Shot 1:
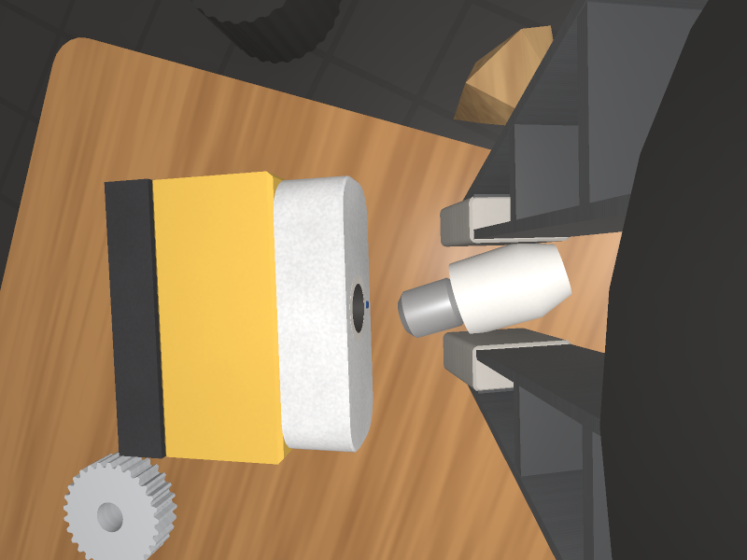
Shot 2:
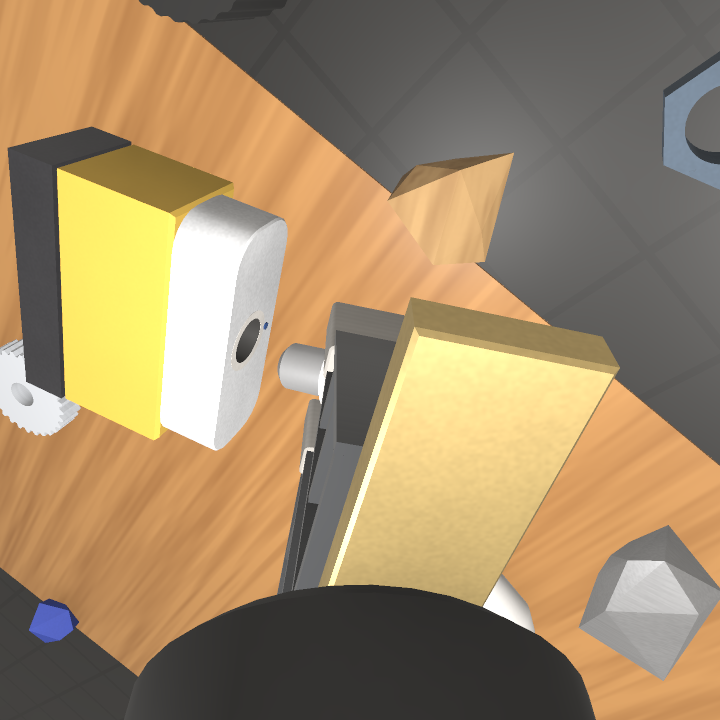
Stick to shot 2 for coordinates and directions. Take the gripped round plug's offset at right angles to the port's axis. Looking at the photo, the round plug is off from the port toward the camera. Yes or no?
No
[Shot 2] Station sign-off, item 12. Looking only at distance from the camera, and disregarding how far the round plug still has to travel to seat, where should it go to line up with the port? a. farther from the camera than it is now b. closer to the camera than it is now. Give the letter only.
b
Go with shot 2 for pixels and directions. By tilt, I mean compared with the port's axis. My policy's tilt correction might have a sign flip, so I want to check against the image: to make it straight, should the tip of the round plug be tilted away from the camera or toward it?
The tip should be tilted toward the camera.
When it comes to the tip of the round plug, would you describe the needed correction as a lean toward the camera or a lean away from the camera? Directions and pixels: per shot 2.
Toward
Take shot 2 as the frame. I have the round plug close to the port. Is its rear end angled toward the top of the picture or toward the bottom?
Top
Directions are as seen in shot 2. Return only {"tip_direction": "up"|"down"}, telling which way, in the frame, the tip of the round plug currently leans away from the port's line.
{"tip_direction": "down"}
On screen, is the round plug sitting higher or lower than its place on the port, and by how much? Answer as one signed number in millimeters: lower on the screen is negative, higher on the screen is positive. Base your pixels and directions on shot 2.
-1.7 mm
